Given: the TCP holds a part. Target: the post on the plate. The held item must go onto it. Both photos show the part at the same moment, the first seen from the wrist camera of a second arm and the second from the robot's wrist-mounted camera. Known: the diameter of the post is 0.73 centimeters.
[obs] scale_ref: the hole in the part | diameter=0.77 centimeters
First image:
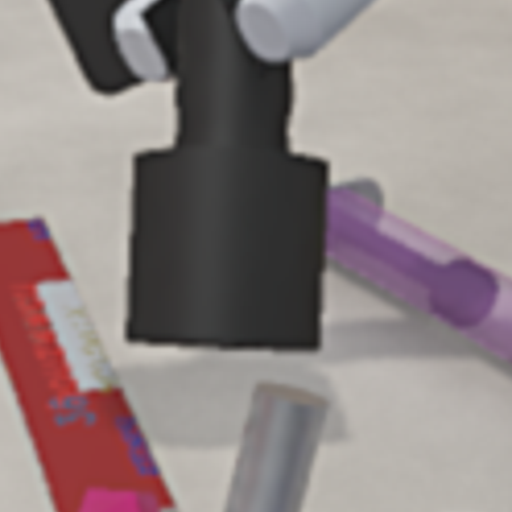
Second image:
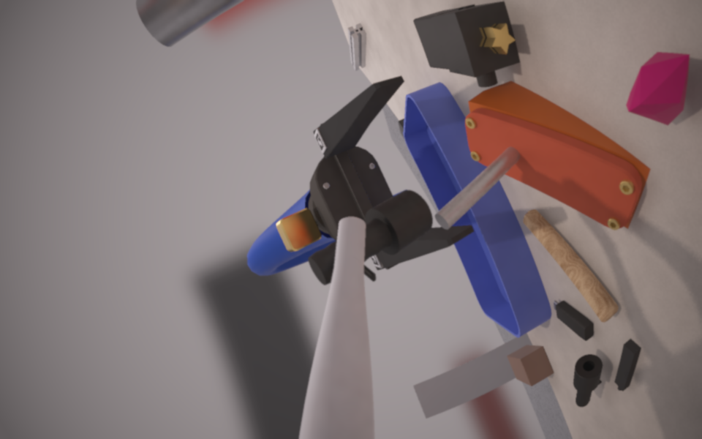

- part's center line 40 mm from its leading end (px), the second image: (327, 265)
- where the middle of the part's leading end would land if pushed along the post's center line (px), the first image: (211, 389)

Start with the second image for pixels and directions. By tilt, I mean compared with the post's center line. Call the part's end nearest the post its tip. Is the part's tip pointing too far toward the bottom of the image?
Yes

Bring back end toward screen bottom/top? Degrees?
Toward screen bottom, 6°
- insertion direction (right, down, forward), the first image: [-0.22, 0.95, 0.24]
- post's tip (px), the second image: (441, 221)
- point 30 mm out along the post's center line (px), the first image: (372, 81)
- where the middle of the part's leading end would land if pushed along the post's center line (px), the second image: (422, 205)
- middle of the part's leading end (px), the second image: (415, 211)
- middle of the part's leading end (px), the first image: (222, 347)
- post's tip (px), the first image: (292, 394)

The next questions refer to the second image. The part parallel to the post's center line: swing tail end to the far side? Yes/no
yes
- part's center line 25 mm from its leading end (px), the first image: (235, 73)

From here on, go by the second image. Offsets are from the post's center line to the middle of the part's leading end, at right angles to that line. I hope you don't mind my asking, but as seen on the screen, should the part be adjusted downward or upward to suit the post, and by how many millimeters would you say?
Downward, 9 mm
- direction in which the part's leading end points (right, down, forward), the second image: [0.79, -0.44, 0.43]

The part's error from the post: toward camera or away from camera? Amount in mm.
Away from camera, 3 mm.

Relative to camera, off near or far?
Far

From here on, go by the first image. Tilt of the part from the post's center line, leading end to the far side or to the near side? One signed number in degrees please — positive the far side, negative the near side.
-12

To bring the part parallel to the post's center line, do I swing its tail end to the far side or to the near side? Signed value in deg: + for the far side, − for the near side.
-12
